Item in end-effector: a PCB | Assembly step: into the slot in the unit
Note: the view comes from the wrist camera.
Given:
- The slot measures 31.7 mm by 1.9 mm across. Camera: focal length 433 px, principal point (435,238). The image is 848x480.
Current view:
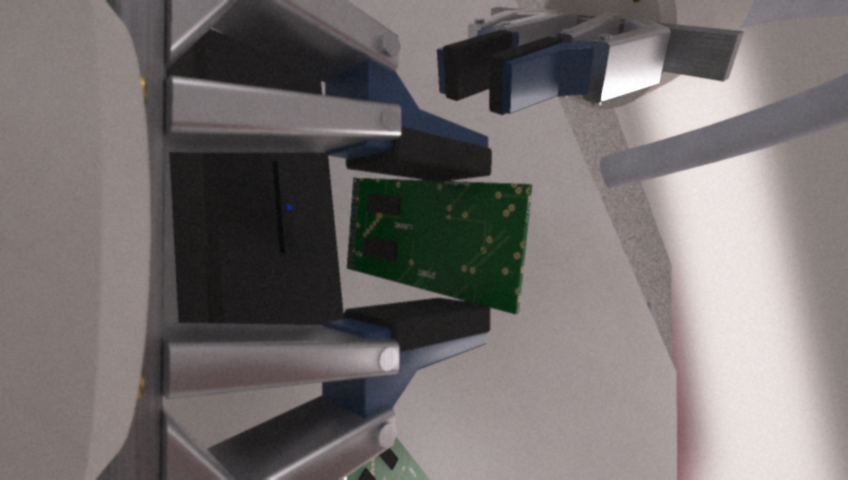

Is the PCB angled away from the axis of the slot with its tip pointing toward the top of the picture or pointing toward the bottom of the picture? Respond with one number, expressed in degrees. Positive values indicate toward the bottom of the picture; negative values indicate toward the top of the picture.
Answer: -14
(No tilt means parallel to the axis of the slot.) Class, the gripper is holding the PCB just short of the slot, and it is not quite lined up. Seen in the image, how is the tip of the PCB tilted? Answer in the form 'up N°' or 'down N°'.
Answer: up 14°
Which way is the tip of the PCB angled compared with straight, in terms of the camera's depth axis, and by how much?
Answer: Away from the camera, 10°
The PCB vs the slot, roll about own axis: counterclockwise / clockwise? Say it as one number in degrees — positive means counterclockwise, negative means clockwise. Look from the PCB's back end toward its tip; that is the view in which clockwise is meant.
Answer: 0
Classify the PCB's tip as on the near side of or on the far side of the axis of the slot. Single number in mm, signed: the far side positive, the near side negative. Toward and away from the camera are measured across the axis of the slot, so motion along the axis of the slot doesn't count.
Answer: 14.5
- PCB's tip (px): (351,223)
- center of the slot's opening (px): (278,206)
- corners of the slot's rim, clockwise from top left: (272,160), (277,161), (285,253), (279,253)
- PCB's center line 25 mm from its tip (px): (400,231)
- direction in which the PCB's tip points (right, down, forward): [-0.73, -0.12, 0.67]
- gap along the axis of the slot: 15.1 mm
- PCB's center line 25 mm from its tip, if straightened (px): (405,208)
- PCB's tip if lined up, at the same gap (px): (305,196)
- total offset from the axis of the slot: 19.3 mm
